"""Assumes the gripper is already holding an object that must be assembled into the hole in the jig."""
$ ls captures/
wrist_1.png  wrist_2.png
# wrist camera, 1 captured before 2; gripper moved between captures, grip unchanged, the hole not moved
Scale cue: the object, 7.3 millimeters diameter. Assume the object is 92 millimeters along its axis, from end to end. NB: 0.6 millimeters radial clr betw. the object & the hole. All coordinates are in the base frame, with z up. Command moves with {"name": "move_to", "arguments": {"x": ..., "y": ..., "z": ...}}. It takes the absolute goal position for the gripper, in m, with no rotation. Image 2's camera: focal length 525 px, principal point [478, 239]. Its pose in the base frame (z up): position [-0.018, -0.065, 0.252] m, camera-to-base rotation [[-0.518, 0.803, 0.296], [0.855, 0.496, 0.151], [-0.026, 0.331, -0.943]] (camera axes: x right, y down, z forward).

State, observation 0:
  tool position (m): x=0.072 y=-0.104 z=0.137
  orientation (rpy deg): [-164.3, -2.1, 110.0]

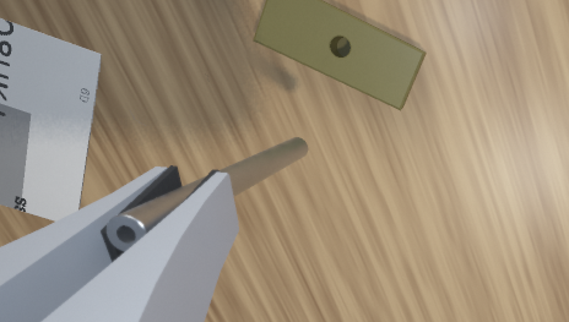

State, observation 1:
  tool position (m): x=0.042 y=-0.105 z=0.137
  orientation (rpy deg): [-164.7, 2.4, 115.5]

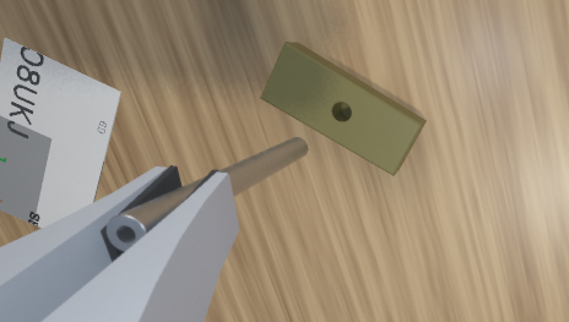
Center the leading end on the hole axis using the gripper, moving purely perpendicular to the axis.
{"name": "move_to", "arguments": {"x": 0.036, "y": -0.108, "z": 0.137}}
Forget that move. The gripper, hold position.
{"name": "move_to", "arguments": {"x": 0.042, "y": -0.105, "z": 0.137}}
